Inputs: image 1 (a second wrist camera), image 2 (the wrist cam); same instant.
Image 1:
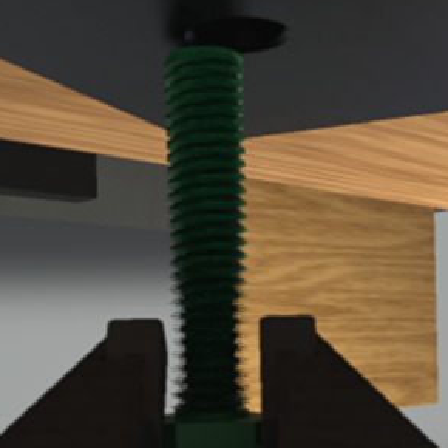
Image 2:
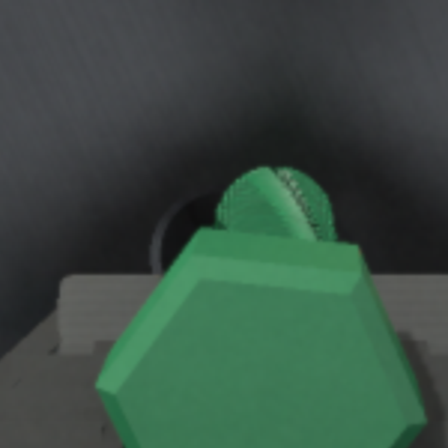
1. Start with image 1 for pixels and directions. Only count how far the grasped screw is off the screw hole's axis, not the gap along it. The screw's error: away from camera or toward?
Away from the camera.
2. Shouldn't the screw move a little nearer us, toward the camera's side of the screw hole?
Yes
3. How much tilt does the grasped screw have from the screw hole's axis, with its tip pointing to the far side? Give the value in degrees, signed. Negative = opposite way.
0.0
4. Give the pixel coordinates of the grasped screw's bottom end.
[203, 57]
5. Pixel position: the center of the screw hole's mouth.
[238, 36]
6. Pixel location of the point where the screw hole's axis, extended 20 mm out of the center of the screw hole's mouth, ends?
[241, 177]
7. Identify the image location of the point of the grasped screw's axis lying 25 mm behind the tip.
[207, 228]
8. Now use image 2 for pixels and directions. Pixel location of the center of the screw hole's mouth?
[224, 257]
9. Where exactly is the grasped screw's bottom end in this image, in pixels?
[274, 222]
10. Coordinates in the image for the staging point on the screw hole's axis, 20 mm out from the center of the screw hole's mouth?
[214, 304]
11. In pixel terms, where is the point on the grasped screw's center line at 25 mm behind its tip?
[270, 278]
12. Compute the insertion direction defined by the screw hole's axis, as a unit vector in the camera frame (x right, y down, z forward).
[0.00, -0.25, 0.97]
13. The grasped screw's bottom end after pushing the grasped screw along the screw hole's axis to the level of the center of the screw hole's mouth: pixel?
[275, 219]
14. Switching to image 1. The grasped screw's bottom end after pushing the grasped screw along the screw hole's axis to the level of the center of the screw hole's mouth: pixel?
[203, 46]
